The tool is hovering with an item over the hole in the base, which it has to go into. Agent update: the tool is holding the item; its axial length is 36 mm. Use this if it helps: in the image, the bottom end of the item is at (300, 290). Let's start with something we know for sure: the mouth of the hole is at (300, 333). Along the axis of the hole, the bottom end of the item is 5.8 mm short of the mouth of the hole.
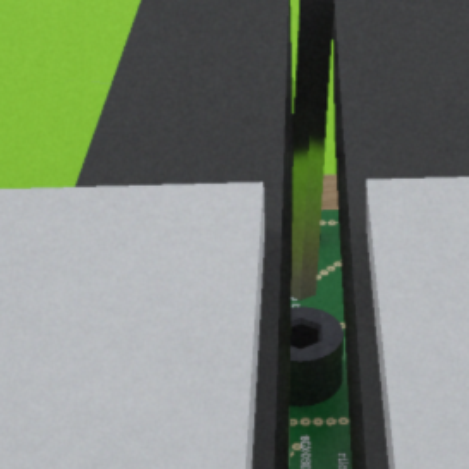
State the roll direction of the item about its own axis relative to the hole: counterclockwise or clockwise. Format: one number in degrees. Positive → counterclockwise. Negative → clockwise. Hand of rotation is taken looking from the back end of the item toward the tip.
-1
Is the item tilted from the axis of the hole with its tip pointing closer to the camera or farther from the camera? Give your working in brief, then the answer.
If it were straight, the item would be seen about 55° from end-on
It's seen about 52° from end-on
Its back end leans 55 - 52 = 3° closer to the camera, so its tip points farther from the camera
Final answer: farther
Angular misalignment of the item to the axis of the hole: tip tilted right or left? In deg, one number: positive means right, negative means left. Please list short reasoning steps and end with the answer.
Tip at (300, 290)
30 mm back along its center line: (315, 26)
If it were straight, that would be at (300, 20)
The difference has a component of 14.3 px right
At about 10.48 px/mm, that's 14.3 / 10.48 = 1.4 mm
Its back end leans asin(1.4 / 30) = 3° that way, so its tip points left
Final answer: -3
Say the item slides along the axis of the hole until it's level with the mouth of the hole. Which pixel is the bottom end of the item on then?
(300, 338)
